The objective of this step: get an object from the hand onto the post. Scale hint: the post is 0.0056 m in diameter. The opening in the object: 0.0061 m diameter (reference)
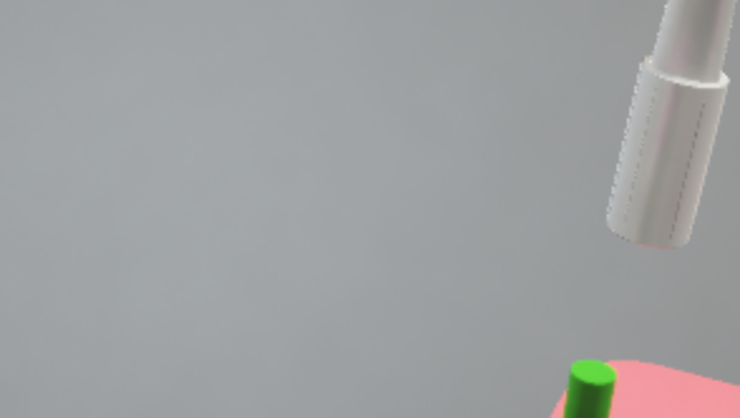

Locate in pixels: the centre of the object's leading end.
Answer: (647, 230)
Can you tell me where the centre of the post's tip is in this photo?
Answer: (594, 371)
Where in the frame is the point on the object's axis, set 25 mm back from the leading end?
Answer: (693, 35)
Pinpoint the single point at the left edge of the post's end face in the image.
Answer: (570, 367)
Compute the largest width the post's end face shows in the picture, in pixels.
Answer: 47 px
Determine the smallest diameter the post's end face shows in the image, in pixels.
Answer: 23 px
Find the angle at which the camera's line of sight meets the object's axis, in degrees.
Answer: 67 degrees
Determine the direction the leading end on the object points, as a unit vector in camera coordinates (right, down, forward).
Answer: [-0.22, 0.87, 0.44]
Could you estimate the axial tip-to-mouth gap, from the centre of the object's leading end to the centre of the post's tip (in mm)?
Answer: 14.0 mm
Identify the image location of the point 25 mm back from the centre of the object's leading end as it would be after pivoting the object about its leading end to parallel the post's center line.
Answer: (684, 34)
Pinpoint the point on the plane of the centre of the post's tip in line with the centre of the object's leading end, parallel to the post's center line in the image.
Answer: (628, 331)
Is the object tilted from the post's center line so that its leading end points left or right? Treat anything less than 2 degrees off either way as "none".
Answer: Left
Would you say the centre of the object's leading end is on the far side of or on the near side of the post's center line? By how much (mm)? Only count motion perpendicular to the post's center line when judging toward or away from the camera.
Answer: Far side, 11.9 mm
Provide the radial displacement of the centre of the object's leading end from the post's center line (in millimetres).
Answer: 12.4 mm
